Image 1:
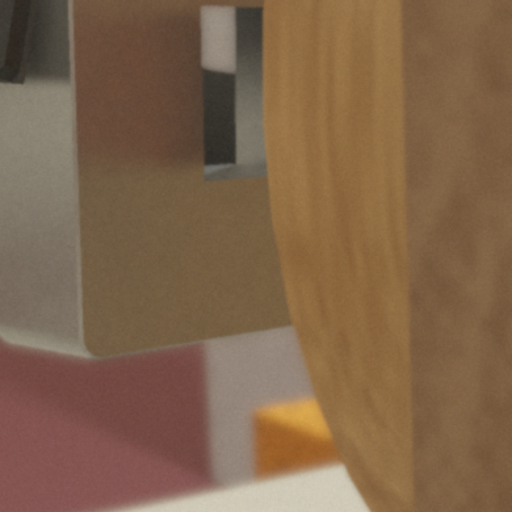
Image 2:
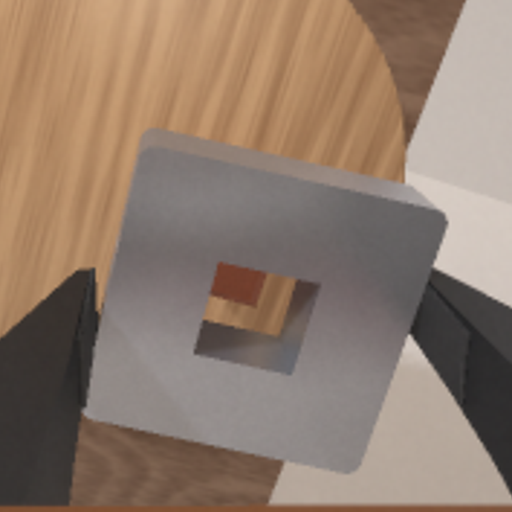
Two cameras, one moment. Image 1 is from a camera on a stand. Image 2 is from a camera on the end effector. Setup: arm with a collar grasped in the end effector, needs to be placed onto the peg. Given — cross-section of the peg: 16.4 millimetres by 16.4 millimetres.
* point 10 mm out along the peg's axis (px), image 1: (260, 87)
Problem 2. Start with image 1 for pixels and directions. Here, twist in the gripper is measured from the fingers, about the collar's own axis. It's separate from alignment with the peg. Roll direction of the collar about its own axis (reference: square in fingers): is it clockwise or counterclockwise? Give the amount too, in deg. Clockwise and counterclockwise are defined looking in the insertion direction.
clockwise, 15°
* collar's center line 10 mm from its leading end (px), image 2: (253, 310)
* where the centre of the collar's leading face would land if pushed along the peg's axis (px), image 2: (241, 269)
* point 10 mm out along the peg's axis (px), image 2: (235, 287)
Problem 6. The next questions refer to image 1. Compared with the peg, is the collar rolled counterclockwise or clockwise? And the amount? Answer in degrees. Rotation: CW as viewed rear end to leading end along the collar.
counterclockwise, 3°
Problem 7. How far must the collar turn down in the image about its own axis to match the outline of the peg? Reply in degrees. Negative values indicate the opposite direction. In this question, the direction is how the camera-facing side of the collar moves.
3
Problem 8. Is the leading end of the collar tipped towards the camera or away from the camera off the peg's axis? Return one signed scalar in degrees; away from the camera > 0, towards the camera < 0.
0
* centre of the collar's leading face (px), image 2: (246, 285)
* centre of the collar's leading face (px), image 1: (264, 92)
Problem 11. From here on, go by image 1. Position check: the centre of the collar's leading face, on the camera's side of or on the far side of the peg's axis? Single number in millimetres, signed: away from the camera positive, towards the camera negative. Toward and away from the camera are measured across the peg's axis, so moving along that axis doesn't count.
-2.4
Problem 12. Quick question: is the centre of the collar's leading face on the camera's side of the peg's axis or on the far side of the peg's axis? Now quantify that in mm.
camera's side, 2.4 mm
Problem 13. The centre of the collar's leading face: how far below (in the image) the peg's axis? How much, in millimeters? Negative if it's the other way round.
0.5
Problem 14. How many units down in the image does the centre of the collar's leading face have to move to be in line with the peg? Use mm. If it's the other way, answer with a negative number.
-0.5
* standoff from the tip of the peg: 7.0 mm
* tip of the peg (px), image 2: (229, 265)
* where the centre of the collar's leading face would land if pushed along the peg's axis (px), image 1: (312, 96)
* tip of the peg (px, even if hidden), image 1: (329, 91)
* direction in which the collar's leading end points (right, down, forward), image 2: [0.03, -0.26, 0.97]
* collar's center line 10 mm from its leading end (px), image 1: (197, 88)
